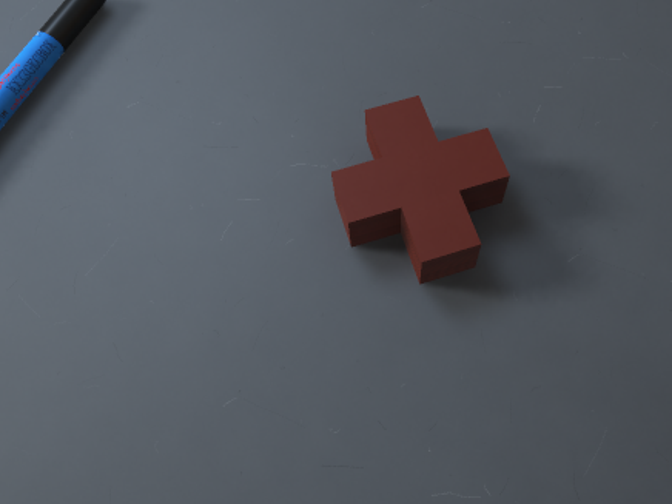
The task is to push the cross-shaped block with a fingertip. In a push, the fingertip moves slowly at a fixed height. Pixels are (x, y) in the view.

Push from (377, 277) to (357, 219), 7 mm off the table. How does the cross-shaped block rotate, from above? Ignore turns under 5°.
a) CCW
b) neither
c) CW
c
